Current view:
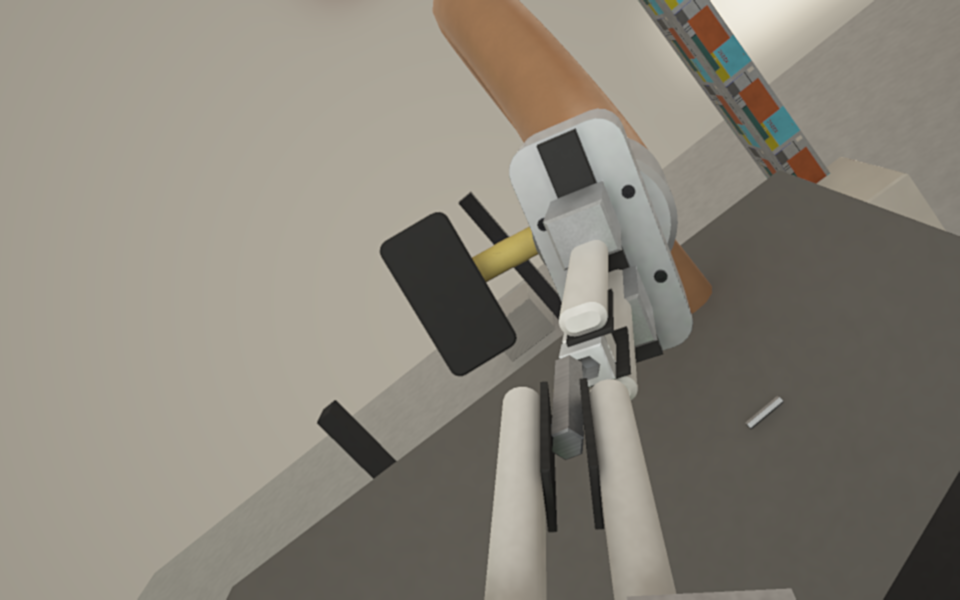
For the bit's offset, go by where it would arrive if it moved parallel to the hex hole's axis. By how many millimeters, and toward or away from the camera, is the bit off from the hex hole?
7.1 mm toward the camera.
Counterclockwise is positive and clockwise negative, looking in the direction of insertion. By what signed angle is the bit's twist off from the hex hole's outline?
+4°
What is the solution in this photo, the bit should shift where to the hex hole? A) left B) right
B
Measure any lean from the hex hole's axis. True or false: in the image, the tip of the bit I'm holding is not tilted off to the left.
False
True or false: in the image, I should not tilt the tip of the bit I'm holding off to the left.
True
